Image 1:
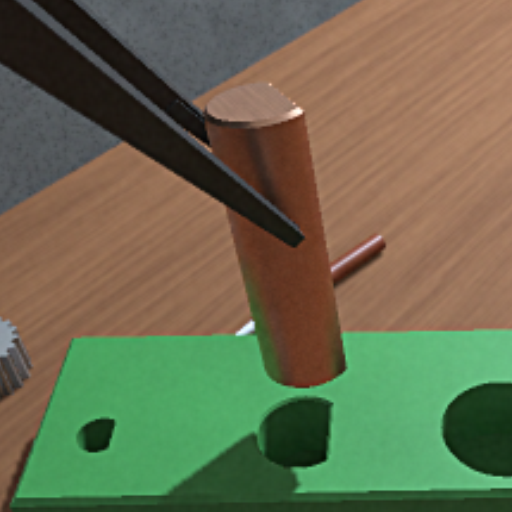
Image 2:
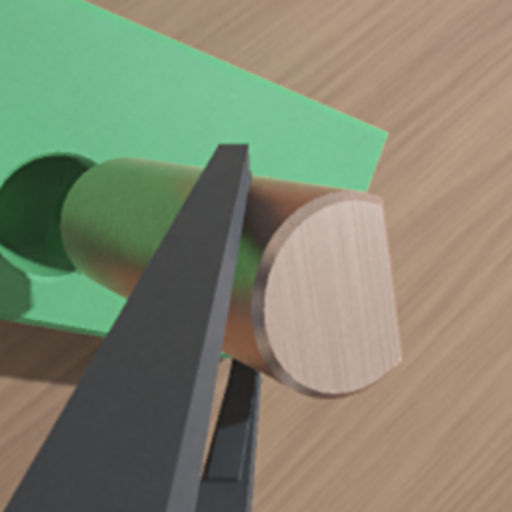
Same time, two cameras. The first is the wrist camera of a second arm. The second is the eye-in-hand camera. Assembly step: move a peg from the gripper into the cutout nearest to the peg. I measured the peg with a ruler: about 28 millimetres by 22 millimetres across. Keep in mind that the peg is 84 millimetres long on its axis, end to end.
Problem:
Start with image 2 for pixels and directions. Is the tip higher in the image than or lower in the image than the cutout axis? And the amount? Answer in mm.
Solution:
4.3 mm higher

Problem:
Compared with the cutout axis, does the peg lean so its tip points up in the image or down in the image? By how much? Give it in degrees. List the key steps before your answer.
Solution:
Tip at (125, 223)
50 mm back along its center line: (231, 258)
If it were straight, that would be at (236, 299)
The difference has a component of 40.4 px up in the image
At about 5.63 px/mm, that's 40.4 / 5.63 = 7.2 mm
Its back end leans asin(7.2 / 50) = 8° that way, so its tip points down in the image
Answer: 8° down

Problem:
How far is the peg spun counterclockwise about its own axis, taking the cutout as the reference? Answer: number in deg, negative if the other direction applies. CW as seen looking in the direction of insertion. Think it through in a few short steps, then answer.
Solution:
Across its tip, its midline runs from (113, 164) to (137, 279)
Matched to the cutout, that would run from (142, 165) to (109, 280)
So it's rolled about 29° counterclockwise
Answer: 29
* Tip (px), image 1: (309, 361)
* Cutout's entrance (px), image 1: (301, 431)
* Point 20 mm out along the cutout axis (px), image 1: (294, 389)
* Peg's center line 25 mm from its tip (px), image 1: (295, 295)
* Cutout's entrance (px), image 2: (58, 218)
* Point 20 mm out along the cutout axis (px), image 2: (86, 241)
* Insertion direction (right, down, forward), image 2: [-0.57, -0.28, 0.77]
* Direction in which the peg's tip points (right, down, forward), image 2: [-0.56, -0.14, 0.82]
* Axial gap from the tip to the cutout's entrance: 25.2 mm
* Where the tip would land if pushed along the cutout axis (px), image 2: (86, 195)
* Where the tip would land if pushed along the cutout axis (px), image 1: (317, 415)

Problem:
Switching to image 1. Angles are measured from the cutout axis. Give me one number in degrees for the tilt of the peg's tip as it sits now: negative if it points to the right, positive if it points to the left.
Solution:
-2°
